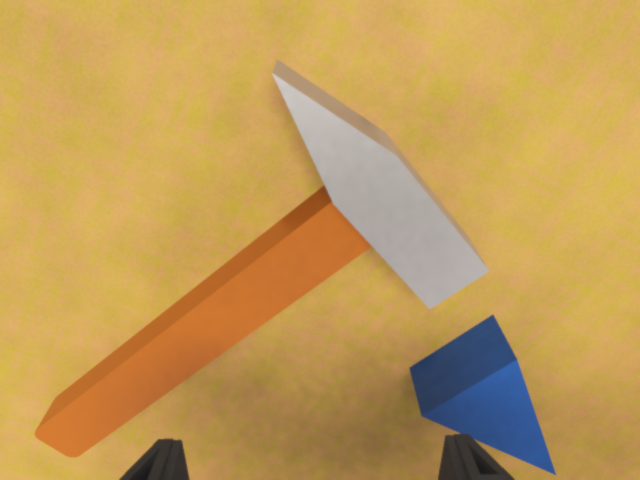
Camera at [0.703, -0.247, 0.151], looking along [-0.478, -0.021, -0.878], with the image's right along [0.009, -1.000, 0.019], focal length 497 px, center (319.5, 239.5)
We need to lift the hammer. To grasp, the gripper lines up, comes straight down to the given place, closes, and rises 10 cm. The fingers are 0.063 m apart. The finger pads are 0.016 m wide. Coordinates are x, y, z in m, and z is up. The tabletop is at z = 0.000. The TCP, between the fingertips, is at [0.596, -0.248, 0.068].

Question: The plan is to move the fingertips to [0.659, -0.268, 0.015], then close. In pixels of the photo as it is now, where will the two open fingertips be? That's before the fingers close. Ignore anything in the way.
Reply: [272, 147] and [494, 145]

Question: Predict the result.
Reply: It's held firmly, and lifts cleanly.

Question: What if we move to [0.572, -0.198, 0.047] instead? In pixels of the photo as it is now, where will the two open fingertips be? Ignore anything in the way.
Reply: [47, 454] and [253, 451]

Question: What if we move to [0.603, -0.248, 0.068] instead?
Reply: [183, 442] and [444, 438]
